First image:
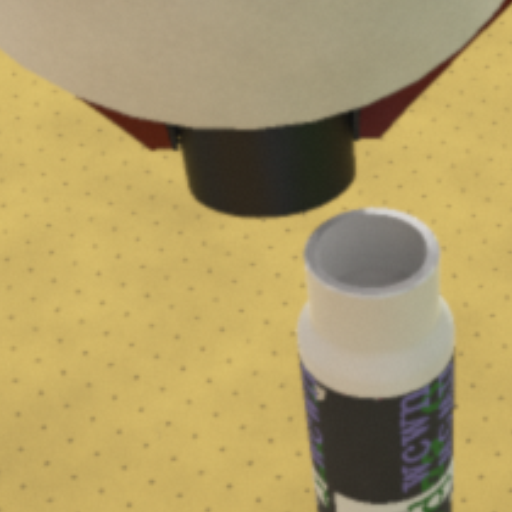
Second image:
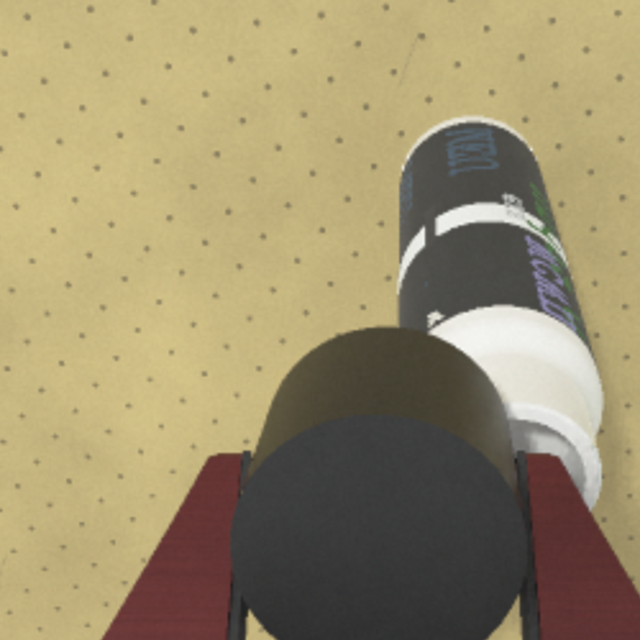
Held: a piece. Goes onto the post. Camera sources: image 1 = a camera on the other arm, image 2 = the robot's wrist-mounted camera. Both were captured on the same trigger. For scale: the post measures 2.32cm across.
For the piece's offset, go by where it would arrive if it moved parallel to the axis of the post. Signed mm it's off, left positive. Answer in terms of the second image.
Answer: 14.5 mm
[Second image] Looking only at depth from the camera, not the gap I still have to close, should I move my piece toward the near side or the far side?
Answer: Toward the far side.
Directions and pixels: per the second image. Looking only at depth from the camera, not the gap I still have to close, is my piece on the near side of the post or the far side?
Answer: It's on the near side.
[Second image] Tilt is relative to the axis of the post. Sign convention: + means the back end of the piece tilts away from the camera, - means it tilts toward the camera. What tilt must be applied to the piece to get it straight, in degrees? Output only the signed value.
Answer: +9
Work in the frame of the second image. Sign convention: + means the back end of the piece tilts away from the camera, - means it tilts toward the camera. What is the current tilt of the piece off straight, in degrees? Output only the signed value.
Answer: -9
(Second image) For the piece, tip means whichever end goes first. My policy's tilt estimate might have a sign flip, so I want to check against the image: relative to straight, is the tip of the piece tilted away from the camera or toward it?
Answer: The tip is tilted away from the camera.
